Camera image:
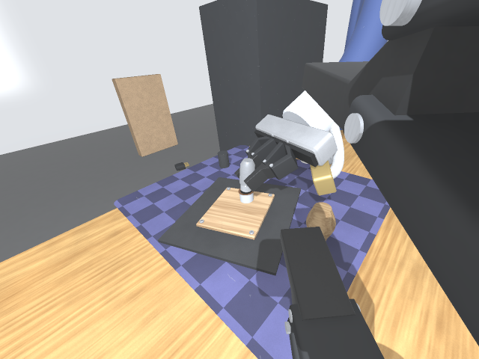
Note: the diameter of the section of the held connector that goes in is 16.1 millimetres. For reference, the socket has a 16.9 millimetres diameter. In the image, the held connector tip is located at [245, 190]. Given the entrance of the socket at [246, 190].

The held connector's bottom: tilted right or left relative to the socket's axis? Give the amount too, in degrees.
left, 7.6°
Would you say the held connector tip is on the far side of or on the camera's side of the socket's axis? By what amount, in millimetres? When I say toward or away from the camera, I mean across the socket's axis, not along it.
Can't tell exactly from this view: somewhere between 6 mm to the camera's side and 6 mm to the far side. A closer look or another angle would help.
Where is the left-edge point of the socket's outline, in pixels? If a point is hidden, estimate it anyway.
[240, 191]
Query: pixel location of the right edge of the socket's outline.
[251, 190]
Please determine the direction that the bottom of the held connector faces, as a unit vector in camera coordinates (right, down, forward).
[-0.07, 0.86, 0.50]
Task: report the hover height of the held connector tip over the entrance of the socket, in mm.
1 mm
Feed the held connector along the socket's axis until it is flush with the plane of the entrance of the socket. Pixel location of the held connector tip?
[245, 190]
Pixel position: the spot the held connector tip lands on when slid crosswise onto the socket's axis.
[246, 190]
